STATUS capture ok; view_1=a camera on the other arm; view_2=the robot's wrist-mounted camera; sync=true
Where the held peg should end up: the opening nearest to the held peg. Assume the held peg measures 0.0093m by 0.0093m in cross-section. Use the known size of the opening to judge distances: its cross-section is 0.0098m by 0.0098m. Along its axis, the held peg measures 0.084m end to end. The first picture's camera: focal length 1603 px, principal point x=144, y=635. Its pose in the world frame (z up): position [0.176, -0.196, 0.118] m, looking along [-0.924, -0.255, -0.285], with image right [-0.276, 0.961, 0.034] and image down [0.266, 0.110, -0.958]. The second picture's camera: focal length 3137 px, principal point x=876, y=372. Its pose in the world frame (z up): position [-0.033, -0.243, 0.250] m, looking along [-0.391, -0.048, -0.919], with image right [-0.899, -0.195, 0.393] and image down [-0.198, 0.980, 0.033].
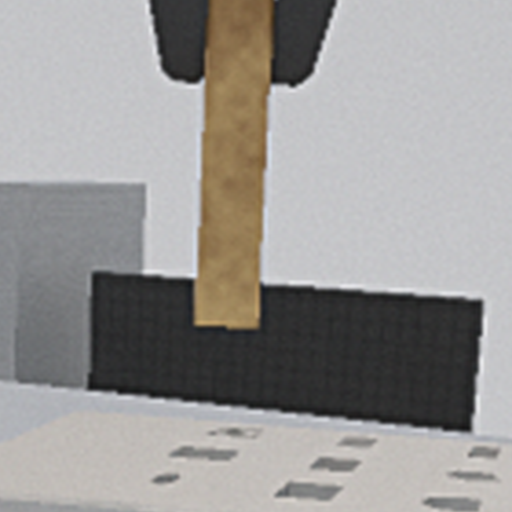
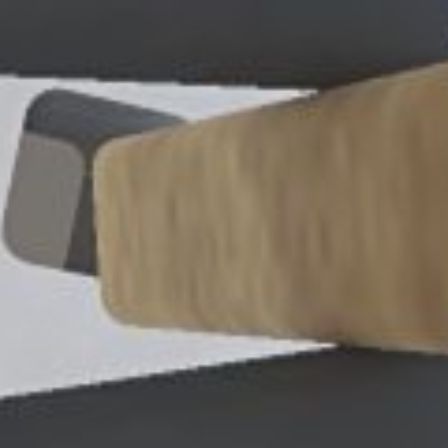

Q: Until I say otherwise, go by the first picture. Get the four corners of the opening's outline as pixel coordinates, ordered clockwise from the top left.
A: x=164, y=456, x=181, y=446, x=242, y=451, x=227, y=461
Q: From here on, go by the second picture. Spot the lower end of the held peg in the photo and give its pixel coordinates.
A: x=191, y=229
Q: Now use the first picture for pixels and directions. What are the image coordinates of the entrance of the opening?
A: x=204, y=453
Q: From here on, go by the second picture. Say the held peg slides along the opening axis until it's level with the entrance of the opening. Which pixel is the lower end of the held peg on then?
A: x=123, y=232
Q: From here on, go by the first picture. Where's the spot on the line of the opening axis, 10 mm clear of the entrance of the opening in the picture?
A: x=206, y=388
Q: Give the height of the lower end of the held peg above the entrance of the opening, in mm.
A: 19.7 mm
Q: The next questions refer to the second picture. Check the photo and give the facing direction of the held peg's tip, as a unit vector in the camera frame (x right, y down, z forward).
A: [-0.39, -0.03, 0.92]
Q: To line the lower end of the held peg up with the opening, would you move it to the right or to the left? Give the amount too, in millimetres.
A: left, 1.1 mm
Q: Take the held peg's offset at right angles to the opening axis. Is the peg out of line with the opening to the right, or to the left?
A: right
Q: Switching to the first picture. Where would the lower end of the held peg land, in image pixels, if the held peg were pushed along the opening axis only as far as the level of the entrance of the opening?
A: x=220, y=453
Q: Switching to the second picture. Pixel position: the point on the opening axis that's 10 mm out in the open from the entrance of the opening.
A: x=134, y=184
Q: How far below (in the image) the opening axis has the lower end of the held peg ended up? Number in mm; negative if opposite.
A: 2.4
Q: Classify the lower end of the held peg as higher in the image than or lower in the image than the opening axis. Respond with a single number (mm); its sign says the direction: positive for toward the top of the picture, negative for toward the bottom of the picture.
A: -2.4
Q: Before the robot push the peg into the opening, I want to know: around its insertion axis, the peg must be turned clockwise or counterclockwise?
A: Clockwise
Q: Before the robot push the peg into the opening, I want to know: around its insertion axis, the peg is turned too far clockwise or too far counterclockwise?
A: Too far counterclockwise
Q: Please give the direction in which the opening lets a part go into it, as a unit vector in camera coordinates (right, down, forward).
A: [-0.39, -0.03, 0.92]
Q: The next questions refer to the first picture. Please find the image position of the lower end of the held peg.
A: x=226, y=323
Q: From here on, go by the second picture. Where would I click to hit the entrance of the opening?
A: x=102, y=188
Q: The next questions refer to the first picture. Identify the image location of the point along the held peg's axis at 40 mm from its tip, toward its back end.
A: x=238, y=39
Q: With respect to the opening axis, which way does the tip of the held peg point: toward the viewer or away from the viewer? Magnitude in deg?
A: 0 degrees
